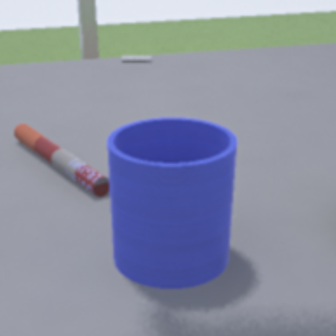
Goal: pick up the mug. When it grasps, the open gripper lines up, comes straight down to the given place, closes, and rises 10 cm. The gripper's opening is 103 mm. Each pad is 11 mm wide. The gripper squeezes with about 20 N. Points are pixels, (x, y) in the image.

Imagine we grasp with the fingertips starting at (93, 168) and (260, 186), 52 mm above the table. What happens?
It's held firmly, and lifts cleanly.
